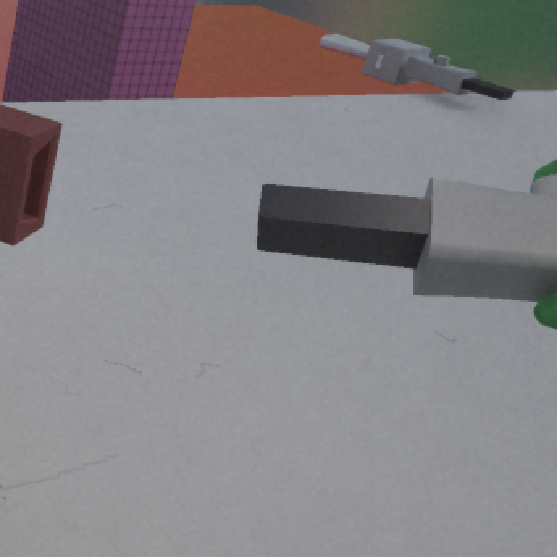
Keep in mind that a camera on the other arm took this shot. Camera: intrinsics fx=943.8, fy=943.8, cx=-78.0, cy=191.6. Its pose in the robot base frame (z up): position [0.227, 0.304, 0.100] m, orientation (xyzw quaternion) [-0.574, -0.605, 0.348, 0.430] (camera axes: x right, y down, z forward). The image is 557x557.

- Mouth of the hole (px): x=37, y=184
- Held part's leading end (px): x=258, y=219
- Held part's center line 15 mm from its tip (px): x=392, y=233
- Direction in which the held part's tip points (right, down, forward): [-0.93, -0.10, 0.36]
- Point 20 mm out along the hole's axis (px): x=174, y=231
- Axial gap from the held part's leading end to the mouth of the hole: 29 mm
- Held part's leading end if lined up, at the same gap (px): x=246, y=256
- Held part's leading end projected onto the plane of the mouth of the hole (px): x=48, y=151

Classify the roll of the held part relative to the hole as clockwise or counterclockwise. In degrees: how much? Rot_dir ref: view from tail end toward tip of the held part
40 degrees counterclockwise

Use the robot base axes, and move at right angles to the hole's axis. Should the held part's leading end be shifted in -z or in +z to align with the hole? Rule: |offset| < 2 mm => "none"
-z

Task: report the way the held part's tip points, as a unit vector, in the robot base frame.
[-0.40, -0.90, -0.16]

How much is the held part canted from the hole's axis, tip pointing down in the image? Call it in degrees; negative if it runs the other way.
13

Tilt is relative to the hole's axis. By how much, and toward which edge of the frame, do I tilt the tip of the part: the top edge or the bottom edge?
13° toward the top edge

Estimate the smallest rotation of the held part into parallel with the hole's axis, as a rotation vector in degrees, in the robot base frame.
[-8, 5, -12]

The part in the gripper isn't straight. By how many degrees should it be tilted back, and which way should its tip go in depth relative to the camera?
7°, tip away from the camera

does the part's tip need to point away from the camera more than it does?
yes
